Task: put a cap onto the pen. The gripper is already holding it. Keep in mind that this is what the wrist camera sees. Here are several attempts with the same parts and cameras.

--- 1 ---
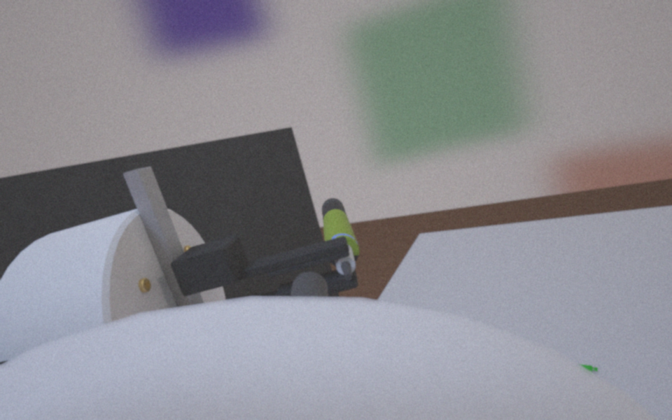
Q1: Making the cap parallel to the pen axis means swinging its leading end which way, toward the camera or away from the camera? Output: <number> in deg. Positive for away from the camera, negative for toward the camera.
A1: 0
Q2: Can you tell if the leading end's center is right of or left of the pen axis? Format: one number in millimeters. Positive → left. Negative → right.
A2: +13.3
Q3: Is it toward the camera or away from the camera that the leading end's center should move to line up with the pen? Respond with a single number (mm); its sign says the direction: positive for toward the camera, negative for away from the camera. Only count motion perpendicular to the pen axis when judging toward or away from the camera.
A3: 0.0
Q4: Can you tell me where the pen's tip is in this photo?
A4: (348, 277)
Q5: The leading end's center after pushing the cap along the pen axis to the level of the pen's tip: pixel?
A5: (309, 281)
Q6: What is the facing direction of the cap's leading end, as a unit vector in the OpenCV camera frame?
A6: [-0.05, -0.21, 0.98]
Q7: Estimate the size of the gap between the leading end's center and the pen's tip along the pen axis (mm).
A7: 5.5 mm

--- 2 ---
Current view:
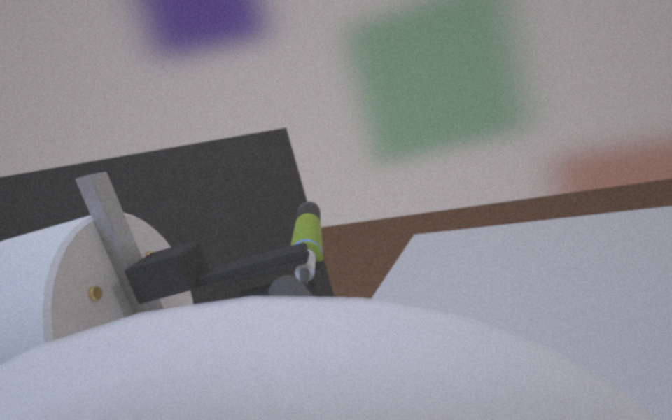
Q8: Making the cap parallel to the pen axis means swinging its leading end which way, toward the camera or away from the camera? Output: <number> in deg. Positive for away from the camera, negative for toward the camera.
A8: -5
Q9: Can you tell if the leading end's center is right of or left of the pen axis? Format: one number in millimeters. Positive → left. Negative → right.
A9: +5.7
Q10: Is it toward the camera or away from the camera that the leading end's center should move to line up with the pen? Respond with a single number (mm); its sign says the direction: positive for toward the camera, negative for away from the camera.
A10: +1.1
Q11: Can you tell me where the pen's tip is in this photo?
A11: (303, 284)
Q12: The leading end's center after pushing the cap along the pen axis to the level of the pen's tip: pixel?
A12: (286, 286)
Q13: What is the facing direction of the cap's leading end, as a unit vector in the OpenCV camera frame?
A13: [-0.38, -0.16, 0.91]
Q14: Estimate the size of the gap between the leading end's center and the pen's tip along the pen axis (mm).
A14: 4.6 mm

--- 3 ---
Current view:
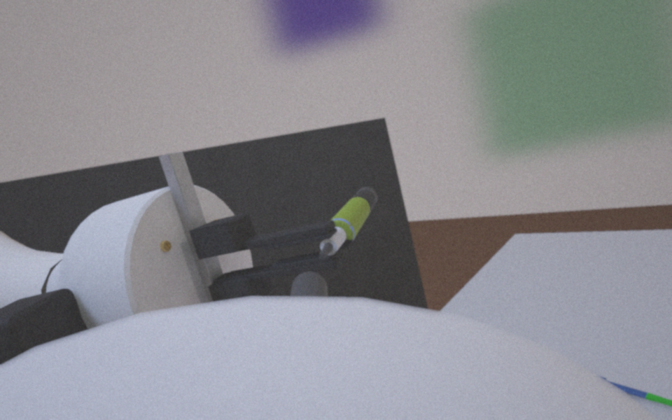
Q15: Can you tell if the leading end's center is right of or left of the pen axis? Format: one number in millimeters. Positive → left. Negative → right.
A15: -1.3
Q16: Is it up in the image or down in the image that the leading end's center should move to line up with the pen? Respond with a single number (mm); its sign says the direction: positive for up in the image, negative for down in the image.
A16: +3.5
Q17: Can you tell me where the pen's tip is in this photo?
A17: (321, 256)
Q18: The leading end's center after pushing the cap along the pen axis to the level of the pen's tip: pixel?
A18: (325, 265)
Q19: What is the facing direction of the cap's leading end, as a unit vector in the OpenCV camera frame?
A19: [-0.06, -0.21, 0.98]
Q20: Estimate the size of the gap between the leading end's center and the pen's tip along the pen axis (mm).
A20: 19.9 mm

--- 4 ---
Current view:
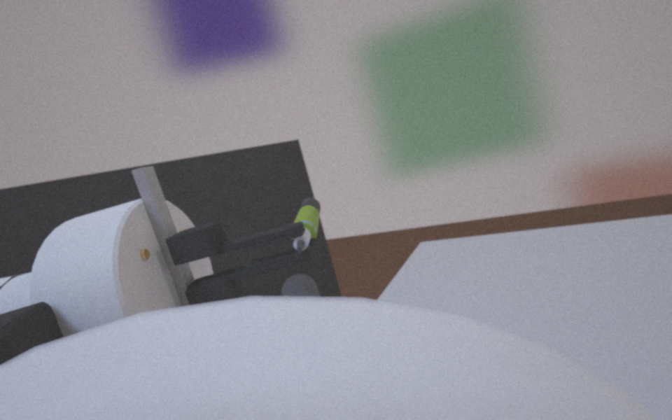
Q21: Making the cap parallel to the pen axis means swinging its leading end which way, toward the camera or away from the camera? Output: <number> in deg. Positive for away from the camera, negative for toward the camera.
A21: -3
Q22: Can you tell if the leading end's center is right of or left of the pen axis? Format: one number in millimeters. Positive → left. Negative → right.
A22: -3.7
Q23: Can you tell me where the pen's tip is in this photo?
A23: (299, 250)
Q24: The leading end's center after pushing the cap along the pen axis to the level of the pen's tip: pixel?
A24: (307, 251)
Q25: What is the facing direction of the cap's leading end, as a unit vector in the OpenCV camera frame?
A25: [-0.19, -0.17, 0.97]
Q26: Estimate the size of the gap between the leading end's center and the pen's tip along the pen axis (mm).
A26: 44.6 mm

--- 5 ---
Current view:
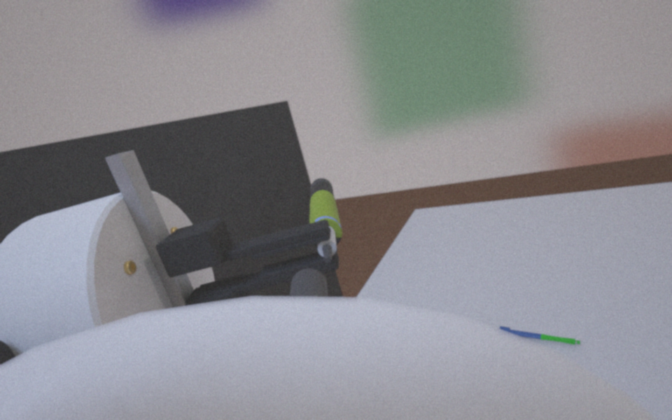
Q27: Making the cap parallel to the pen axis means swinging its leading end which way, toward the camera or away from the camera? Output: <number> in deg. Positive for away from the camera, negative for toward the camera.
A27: 0
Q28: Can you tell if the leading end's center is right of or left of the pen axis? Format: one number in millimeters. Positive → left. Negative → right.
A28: +6.8
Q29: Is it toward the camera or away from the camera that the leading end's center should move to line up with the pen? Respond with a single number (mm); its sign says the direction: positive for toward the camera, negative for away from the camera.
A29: +3.2
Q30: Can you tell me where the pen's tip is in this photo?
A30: (328, 260)
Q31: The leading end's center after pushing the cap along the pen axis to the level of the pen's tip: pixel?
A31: (309, 269)
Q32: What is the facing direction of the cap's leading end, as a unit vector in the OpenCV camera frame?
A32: [-0.06, -0.28, 0.96]
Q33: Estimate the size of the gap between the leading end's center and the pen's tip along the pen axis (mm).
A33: 11.2 mm

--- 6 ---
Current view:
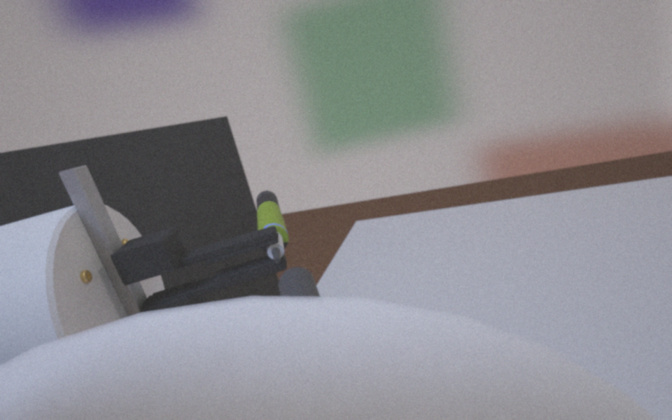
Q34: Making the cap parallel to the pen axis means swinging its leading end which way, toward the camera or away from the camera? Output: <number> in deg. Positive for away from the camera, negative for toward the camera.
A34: +5
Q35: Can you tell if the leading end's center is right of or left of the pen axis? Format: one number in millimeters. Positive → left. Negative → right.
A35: -4.9
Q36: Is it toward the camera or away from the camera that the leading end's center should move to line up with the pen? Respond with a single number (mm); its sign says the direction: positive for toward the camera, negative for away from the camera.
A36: -2.8
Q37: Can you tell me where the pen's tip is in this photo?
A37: (277, 260)
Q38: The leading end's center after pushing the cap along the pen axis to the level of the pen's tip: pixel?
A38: (288, 251)
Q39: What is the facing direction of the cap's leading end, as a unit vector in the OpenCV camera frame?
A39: [-0.23, -0.32, 0.92]
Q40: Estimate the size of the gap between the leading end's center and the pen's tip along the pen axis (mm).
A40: 29.4 mm

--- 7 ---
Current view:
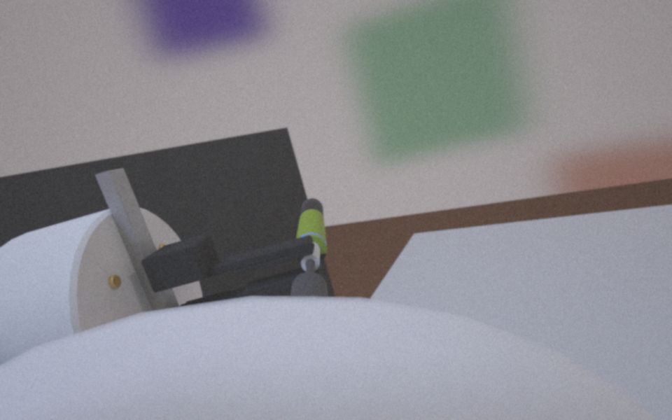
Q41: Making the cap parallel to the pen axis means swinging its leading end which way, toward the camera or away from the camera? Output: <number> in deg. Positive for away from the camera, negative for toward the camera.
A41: 0
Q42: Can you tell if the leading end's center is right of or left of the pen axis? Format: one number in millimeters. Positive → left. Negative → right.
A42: 0.0
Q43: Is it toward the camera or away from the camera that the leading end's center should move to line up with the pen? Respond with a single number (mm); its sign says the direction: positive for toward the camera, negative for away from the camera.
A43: 0.0
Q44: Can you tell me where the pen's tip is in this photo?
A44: (309, 274)
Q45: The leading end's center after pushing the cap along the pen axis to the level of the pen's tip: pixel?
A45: (309, 274)
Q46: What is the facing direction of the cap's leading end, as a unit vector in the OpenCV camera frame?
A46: [-0.06, -0.21, 0.98]
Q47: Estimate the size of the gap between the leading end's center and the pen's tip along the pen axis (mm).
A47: 12.0 mm

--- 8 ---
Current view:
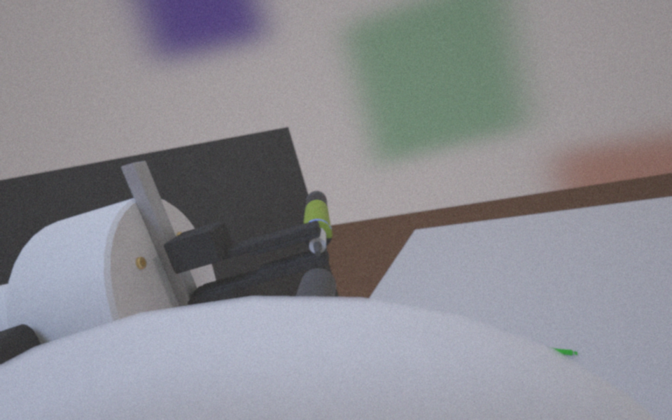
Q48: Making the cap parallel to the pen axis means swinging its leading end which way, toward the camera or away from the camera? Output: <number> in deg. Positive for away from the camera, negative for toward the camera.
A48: +4
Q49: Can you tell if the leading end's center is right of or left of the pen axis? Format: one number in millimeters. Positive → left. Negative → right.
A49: -0.1
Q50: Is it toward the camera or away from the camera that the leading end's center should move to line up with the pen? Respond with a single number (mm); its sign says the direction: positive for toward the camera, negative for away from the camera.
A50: +1.4
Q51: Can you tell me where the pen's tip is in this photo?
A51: (317, 253)
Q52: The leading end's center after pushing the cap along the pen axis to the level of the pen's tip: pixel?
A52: (318, 257)
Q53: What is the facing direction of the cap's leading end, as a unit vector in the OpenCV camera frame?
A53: [0.07, -0.28, 0.96]
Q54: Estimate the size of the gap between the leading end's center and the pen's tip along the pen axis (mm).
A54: 26.1 mm
